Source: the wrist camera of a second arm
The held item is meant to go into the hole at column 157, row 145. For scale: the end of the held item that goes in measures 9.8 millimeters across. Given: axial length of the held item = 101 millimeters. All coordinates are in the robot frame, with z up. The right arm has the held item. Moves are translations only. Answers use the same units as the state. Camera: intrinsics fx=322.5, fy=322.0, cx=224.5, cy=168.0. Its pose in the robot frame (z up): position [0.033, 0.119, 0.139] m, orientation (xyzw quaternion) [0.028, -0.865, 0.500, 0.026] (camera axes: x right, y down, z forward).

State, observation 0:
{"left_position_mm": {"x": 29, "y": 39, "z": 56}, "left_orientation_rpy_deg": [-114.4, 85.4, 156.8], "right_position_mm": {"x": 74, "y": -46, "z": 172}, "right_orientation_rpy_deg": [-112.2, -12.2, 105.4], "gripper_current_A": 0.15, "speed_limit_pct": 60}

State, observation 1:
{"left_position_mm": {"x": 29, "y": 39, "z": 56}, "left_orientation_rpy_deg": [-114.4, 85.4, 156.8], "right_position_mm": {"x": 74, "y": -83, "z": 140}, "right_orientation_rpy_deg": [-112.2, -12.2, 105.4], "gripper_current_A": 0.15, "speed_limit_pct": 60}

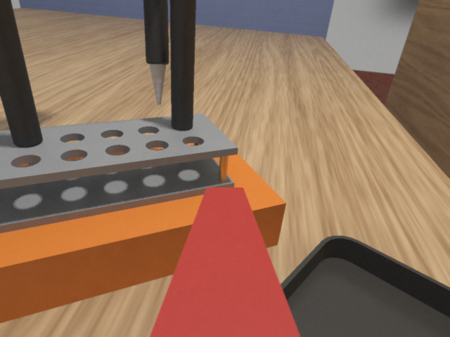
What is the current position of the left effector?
{"x": 29, "y": 39, "z": 56}
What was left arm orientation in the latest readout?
[-114.4, 85.4, 156.8]
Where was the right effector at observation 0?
{"x": 74, "y": -46, "z": 172}
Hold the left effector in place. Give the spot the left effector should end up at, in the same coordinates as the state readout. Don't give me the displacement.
{"x": 29, "y": 39, "z": 56}
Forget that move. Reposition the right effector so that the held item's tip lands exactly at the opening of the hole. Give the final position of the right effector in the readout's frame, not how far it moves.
{"x": 69, "y": -53, "z": 128}
